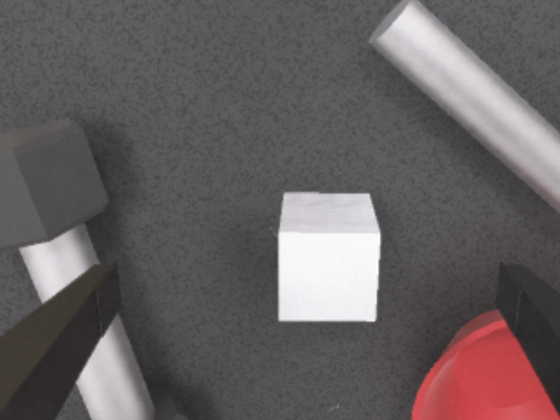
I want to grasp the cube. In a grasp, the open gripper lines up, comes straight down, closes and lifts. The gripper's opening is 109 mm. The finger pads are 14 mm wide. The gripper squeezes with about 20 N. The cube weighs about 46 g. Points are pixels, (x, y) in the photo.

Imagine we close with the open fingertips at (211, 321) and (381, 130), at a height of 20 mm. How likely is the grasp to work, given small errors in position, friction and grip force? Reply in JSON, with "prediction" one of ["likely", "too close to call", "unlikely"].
{"prediction": "unlikely"}
